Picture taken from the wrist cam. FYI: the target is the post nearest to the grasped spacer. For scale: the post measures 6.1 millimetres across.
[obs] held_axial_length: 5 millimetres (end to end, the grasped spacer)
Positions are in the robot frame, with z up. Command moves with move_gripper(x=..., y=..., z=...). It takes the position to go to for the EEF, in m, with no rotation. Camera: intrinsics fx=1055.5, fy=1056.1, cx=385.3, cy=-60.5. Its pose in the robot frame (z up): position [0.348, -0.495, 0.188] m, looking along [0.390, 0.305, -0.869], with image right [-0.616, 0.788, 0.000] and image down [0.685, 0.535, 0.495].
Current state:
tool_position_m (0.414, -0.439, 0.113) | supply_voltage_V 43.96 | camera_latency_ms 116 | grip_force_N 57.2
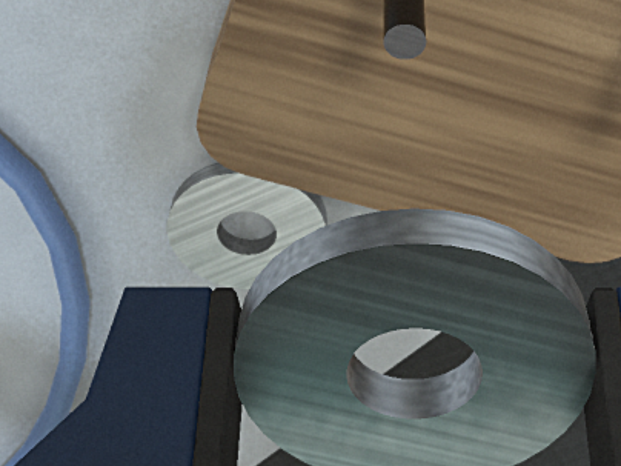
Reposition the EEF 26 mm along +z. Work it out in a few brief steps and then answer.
Now at (0.414, -0.439, 0.113)
Move by (0.000, 0.000, 0.026)
x: 0.414 + 0.000 = 0.414
y: -0.439 + 0.000 = -0.439
z: 0.113 + 0.026 = 0.139
=> move_gripper(x=0.414, y=-0.439, z=0.139)

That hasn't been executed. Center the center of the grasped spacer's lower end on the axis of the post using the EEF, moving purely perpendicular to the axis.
move_gripper(x=0.414, y=-0.439, z=0.113)
